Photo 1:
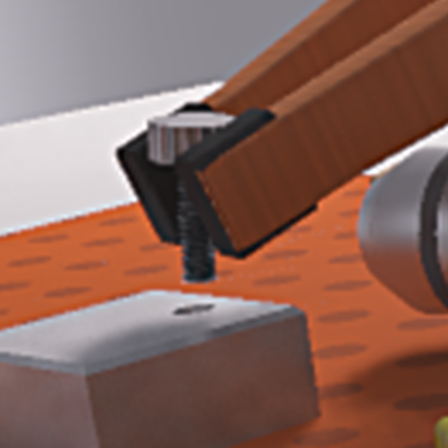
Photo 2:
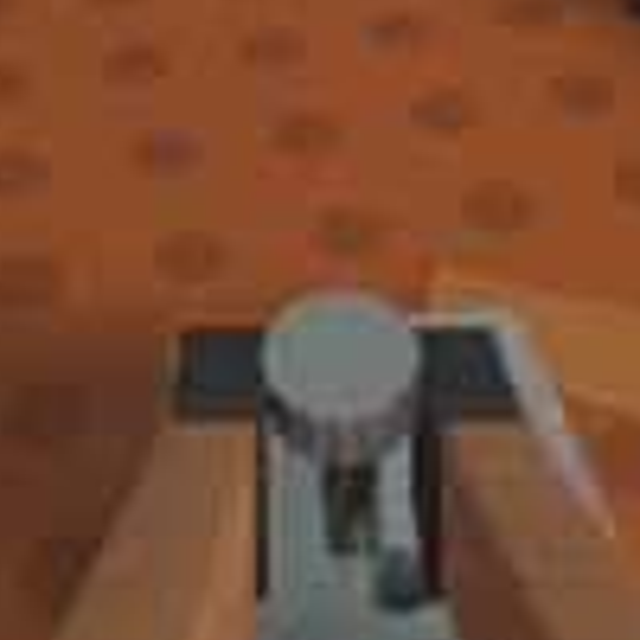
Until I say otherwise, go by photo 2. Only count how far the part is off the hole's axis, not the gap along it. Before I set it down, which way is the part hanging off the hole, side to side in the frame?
Left
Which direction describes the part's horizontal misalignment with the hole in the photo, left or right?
Left
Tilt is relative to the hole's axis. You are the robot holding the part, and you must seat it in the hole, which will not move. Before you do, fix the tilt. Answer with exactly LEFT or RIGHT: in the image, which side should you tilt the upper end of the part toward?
RIGHT
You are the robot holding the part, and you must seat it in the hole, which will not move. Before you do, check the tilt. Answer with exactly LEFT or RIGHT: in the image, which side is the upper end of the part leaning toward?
LEFT
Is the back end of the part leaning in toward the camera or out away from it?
toward
